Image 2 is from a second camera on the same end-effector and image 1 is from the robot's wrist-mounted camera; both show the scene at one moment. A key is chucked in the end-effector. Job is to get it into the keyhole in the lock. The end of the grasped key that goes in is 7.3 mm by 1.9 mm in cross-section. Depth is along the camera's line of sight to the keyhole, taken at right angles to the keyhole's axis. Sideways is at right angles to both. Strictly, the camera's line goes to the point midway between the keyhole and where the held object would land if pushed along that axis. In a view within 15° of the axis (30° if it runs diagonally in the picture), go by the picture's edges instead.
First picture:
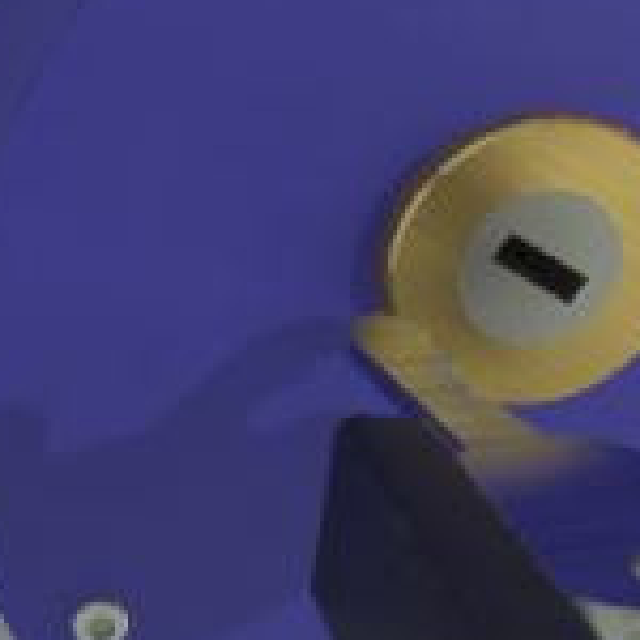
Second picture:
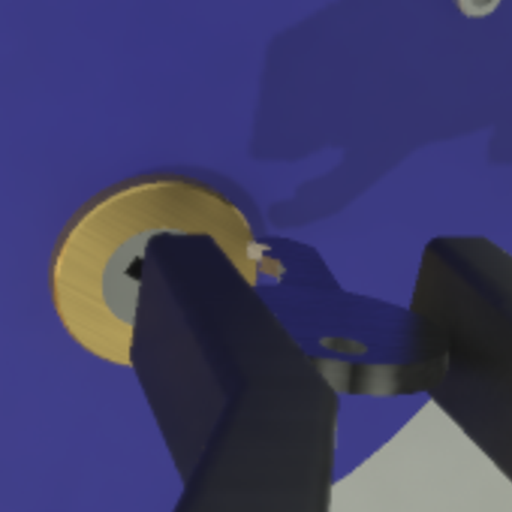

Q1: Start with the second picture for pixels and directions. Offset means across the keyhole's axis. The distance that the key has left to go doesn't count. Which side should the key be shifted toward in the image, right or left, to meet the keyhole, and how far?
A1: Left, 13.2 mm
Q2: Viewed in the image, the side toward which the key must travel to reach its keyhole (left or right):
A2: Left
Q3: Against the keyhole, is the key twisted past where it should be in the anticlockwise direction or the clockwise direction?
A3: anticlockwise
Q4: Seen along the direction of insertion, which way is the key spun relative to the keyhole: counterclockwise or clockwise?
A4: It's spun counterclockwise.
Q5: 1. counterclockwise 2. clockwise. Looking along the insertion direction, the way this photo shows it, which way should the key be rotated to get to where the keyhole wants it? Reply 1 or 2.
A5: 2
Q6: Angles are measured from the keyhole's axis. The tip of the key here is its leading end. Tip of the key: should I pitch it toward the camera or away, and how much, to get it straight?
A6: Toward, 14°
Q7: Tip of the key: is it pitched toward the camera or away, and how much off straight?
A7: Away, 14°
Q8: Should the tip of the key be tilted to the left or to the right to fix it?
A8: The tip should be tilted to the left.
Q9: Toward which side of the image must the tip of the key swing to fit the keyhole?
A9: Left
